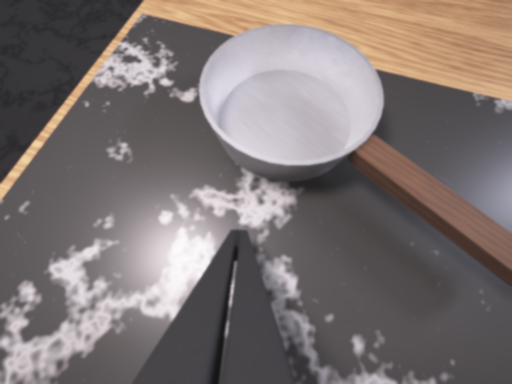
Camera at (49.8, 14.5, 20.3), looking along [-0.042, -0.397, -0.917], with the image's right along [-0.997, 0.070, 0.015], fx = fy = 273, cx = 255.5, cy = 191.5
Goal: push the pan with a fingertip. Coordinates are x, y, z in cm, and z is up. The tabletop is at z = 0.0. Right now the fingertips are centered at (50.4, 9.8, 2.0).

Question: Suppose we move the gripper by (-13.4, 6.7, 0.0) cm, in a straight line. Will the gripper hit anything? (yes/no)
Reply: no

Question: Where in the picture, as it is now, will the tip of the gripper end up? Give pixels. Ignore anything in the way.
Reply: (465, 330)

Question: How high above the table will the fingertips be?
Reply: 2.0 cm
